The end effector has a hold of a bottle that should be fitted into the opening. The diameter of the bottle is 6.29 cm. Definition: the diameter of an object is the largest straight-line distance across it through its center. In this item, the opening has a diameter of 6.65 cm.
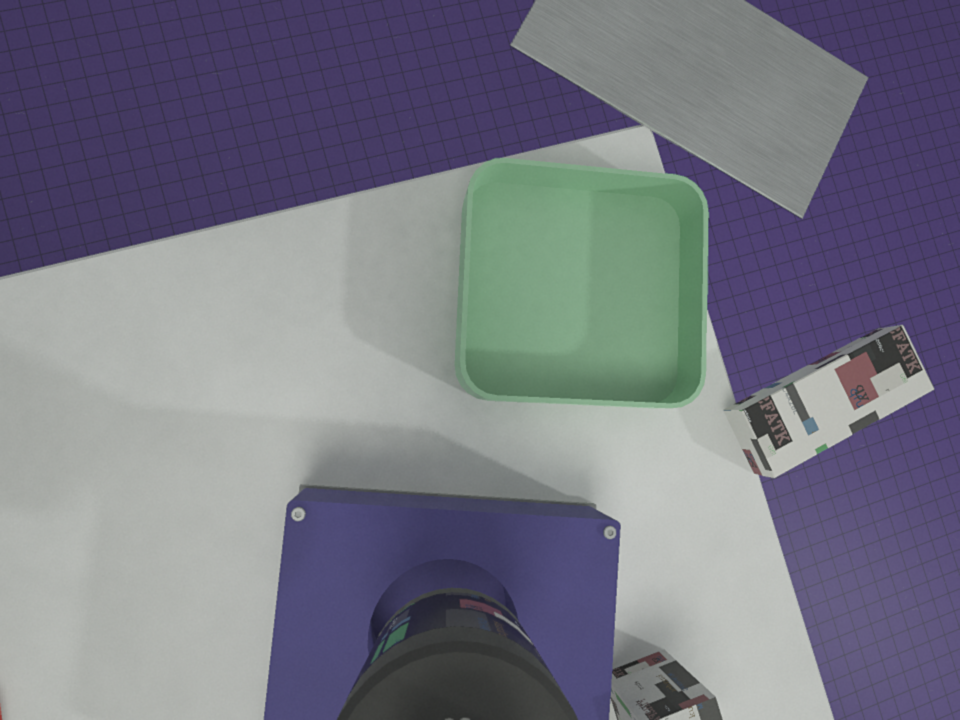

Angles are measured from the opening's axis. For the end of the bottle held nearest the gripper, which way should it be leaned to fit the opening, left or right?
right

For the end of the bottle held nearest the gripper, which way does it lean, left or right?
left

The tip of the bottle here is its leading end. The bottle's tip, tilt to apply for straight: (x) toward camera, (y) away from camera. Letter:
x

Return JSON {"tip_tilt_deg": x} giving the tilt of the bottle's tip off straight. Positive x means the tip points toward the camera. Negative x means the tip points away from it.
{"tip_tilt_deg": -10}

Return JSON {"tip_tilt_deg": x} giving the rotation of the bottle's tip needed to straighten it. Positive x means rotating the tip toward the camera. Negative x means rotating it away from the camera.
{"tip_tilt_deg": 10}
